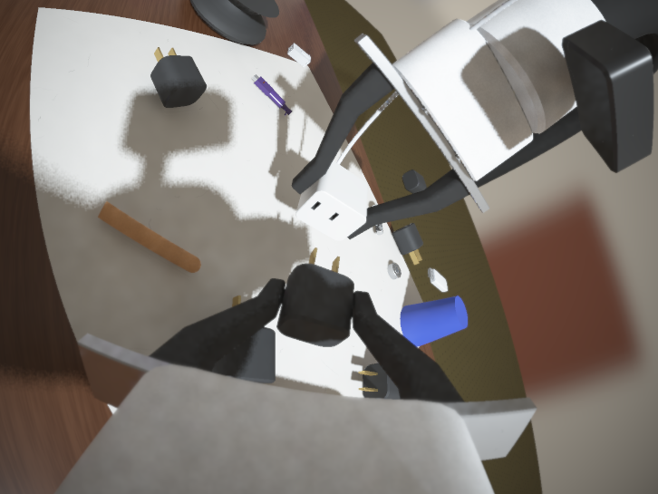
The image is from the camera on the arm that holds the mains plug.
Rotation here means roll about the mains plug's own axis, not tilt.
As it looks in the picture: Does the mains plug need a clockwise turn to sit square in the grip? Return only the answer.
no
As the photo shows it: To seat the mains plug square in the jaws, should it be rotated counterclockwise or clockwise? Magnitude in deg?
counterclockwise, 19 degrees
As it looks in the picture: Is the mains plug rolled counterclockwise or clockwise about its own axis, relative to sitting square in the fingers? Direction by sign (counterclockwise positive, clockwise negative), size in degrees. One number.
-19
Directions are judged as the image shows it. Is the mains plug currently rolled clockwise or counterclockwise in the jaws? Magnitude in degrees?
clockwise, 19 degrees
